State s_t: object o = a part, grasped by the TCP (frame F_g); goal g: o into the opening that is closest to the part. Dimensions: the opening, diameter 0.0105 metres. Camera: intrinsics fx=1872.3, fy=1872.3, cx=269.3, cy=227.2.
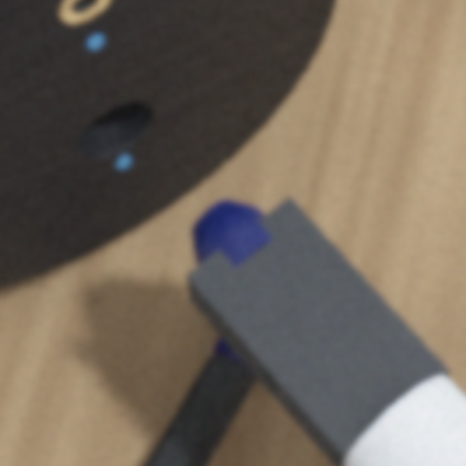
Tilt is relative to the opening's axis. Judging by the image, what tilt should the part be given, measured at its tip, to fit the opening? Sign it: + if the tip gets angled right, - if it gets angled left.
9°

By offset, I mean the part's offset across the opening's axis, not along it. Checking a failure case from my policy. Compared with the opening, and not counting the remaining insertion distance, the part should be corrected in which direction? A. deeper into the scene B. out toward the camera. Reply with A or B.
A

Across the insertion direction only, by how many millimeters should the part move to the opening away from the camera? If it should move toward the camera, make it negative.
+2.3 mm

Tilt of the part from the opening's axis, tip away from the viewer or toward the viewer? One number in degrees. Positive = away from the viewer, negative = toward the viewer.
-4

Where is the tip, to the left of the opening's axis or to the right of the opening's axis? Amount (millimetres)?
right, 4.2 mm

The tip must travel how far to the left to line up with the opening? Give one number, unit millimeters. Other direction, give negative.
4.2

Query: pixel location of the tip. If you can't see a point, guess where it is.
(211, 217)

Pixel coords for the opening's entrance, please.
(115, 130)

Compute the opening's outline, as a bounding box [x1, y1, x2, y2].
[78, 102, 152, 157]

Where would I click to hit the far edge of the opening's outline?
(126, 147)

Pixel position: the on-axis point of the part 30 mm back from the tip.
(374, 399)

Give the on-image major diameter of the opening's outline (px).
83 px

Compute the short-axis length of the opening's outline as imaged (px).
40 px

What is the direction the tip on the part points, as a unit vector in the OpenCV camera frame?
[-0.64, -0.70, 0.32]

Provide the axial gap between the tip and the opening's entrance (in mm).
18.1 mm

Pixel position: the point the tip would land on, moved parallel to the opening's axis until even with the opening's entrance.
(139, 105)

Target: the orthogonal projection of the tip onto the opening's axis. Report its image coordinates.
(186, 242)
